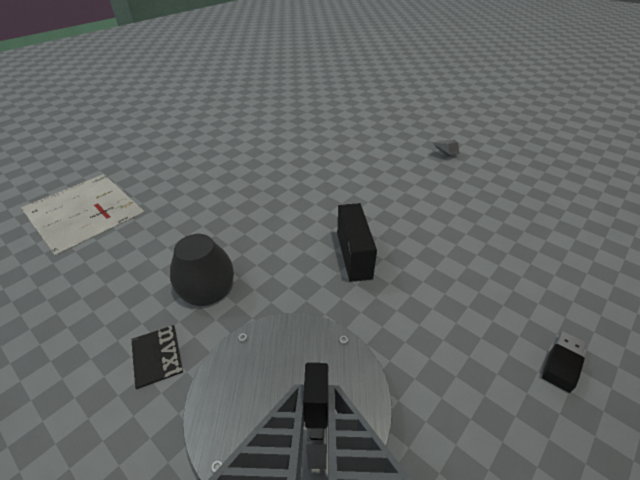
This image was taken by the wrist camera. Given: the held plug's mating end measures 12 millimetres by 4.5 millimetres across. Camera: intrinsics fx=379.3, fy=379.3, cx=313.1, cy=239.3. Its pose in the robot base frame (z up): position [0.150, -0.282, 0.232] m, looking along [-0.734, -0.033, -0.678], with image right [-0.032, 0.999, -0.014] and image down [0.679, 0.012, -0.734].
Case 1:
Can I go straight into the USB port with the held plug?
Yes. It's lined up and straight, so push it straight in.
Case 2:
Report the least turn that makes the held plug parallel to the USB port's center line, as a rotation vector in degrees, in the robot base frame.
[0, 0, 0]
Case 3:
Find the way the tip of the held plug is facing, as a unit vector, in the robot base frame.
[0.00, 0.00, -1.00]
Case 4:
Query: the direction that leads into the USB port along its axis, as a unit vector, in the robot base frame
[0.00, 0.00, -1.00]
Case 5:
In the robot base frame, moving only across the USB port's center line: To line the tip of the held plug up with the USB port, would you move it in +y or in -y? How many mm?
0.0 mm
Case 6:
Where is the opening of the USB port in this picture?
(317, 423)
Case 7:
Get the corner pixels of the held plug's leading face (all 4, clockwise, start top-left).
(311, 406), (323, 406), (322, 438), (310, 438)
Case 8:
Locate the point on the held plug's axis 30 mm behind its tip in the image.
(316, 385)
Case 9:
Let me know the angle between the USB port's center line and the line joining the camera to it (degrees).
21°
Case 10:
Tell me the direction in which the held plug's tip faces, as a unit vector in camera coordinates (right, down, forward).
[0.01, 0.73, 0.68]
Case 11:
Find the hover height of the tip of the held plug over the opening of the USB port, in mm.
1.4 mm
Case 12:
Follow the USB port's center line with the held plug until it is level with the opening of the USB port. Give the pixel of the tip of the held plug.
(317, 423)
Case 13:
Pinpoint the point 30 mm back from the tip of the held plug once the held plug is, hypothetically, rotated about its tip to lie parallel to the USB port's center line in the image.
(316, 385)
